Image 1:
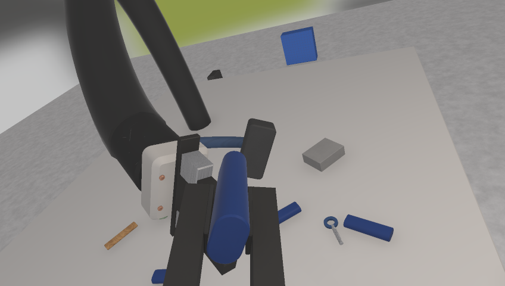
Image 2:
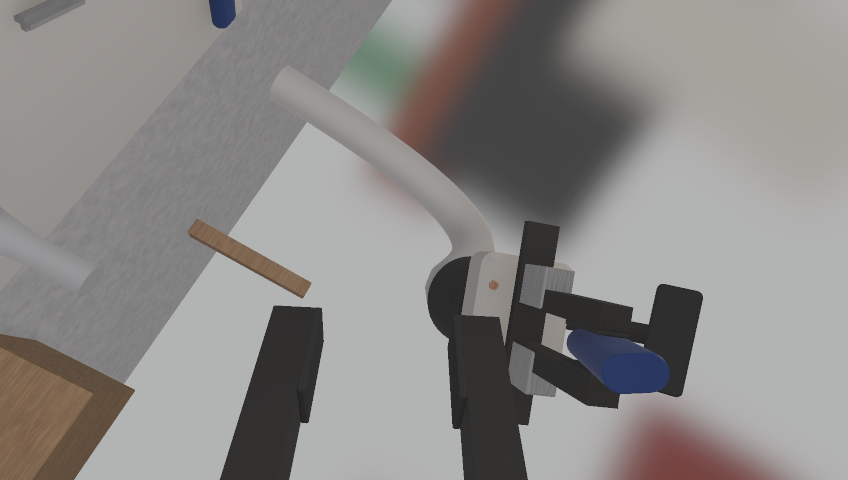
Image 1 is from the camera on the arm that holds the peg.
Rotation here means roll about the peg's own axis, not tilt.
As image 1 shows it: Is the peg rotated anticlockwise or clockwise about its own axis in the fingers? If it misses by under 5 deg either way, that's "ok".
clockwise

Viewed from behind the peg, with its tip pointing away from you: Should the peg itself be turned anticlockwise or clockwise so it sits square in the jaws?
anticlockwise
